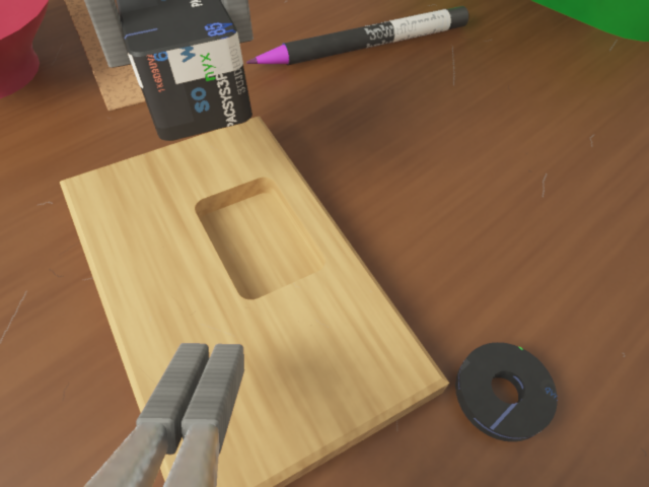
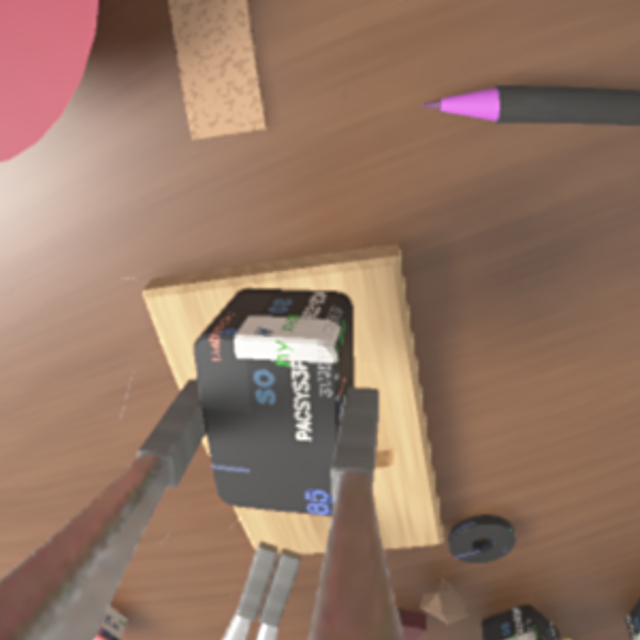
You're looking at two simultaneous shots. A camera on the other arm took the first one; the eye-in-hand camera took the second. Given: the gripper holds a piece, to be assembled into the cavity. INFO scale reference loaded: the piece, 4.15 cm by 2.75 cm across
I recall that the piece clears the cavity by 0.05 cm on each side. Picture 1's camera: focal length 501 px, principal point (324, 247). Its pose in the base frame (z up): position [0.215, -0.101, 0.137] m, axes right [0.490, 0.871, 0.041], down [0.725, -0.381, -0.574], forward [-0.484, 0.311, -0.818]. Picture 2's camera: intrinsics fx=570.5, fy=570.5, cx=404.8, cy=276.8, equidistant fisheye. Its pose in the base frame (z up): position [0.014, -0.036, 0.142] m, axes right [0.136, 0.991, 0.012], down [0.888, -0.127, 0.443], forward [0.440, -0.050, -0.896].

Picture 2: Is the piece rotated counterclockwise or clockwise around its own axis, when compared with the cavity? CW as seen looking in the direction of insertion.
clockwise

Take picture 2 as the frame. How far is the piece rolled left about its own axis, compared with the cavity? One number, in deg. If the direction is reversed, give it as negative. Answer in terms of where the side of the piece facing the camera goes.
-9.0

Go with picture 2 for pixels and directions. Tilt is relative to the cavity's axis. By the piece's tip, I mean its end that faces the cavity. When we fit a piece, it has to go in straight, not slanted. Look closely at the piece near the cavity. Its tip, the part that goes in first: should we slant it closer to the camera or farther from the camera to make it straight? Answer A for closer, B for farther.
A

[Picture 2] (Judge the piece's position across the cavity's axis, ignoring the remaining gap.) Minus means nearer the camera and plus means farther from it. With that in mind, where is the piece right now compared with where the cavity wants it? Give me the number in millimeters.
-35.5 mm

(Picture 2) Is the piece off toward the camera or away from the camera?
toward the camera

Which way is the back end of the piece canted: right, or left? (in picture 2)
It's canted left.

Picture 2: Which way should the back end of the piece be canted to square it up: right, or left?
It should be canted right.
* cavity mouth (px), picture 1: (258, 233)
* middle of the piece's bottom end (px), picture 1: (195, 96)
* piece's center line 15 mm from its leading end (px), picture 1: (182, 49)
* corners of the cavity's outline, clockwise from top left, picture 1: (190, 203), (269, 173), (330, 265), (244, 304)
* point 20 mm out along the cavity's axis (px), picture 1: (253, 191)
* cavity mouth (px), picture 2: (343, 422)
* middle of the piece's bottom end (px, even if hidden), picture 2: (296, 371)
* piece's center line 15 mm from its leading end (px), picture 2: (282, 405)
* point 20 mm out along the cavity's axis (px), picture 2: (337, 468)
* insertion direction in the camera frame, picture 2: [-0.01, -0.44, 0.90]
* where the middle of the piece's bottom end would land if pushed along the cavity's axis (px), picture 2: (311, 315)
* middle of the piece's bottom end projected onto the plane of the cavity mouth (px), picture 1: (208, 157)

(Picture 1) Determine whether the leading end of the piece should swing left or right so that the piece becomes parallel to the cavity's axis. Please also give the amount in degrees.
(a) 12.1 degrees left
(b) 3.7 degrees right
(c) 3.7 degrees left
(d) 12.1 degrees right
c

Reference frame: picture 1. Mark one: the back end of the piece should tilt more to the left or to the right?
right

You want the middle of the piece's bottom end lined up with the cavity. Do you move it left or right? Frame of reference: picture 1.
right
